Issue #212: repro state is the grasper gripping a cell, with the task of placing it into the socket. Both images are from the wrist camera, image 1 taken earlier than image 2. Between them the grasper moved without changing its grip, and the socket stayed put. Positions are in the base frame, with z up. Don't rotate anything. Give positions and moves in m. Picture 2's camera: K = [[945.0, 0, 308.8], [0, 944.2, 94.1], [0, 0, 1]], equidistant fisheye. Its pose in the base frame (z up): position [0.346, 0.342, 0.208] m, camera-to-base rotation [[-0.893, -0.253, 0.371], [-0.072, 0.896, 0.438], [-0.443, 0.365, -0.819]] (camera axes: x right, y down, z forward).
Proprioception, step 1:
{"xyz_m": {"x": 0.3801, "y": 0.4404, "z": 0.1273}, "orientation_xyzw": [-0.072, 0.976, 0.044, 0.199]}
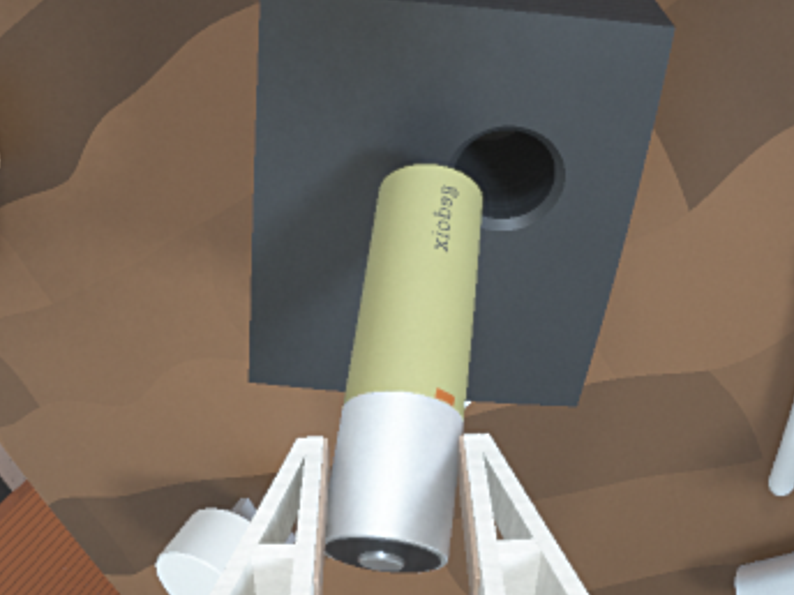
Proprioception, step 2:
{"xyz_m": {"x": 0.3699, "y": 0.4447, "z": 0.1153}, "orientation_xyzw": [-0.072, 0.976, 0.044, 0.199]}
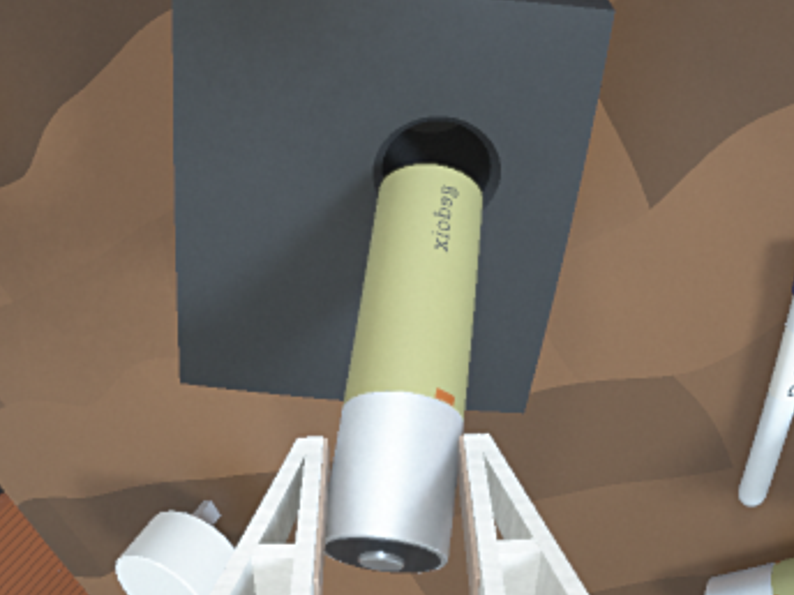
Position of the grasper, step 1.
{"x": 0.3801, "y": 0.4404, "z": 0.1273}
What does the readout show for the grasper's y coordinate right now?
0.4447 m
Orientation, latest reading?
[-0.072, 0.976, 0.044, 0.199]
